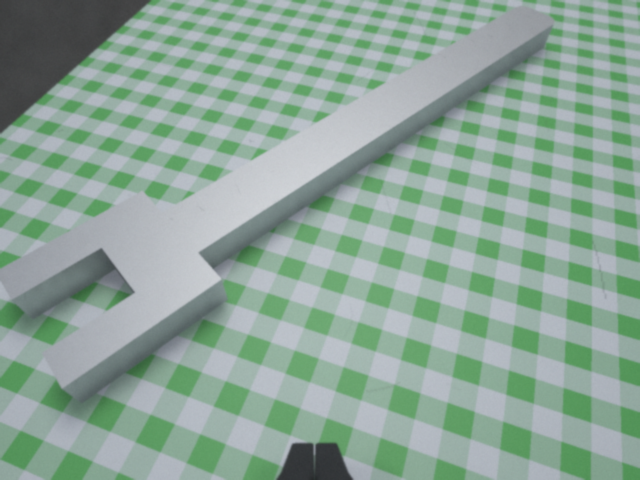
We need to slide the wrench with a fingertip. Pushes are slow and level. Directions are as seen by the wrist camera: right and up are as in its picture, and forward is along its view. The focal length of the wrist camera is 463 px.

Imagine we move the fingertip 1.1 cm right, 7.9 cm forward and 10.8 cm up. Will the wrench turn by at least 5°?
No

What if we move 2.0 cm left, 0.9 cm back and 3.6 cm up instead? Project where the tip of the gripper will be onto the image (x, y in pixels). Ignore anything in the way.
(238, 339)

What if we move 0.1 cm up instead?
(314, 456)

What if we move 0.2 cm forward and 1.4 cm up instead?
(314, 407)
